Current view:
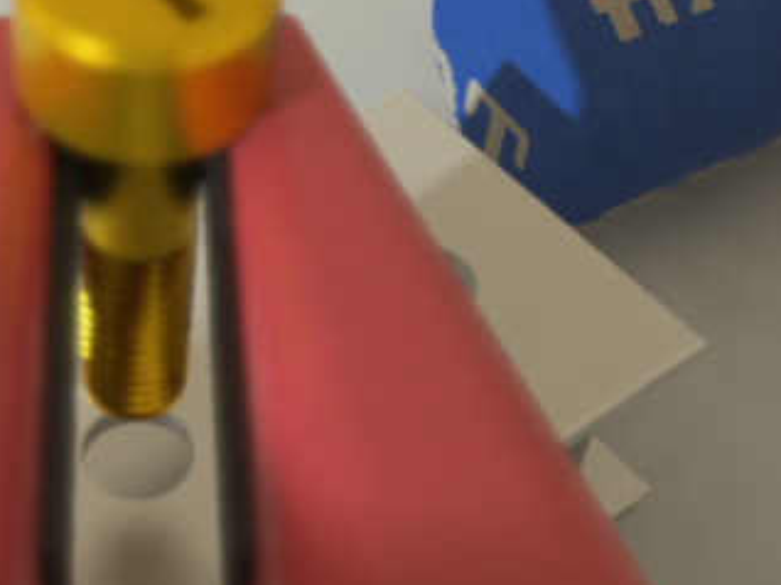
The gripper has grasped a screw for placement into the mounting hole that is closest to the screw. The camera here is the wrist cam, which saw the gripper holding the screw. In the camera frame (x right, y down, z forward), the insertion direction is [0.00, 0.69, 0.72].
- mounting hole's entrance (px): (137, 451)
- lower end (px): (134, 378)
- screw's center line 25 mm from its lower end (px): (144, 58)
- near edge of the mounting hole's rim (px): (138, 500)
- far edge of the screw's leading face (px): (133, 335)
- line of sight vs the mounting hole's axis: 34°
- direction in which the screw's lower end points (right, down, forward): [-0.03, 0.65, 0.76]
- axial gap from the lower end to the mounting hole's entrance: 9 mm
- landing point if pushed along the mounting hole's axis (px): (136, 473)

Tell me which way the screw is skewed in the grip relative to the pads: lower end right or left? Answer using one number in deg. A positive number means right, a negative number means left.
-2

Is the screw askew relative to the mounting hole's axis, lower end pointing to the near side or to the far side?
far side

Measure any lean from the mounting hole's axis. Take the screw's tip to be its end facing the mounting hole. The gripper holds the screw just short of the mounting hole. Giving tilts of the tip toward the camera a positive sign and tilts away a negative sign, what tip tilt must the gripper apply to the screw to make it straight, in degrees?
+3°

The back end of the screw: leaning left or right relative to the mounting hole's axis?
right

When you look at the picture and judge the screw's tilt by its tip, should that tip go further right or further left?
The tip should go further right.

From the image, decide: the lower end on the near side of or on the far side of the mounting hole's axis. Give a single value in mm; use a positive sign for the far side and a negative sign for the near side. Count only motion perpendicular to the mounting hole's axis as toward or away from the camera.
-2
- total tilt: 4°
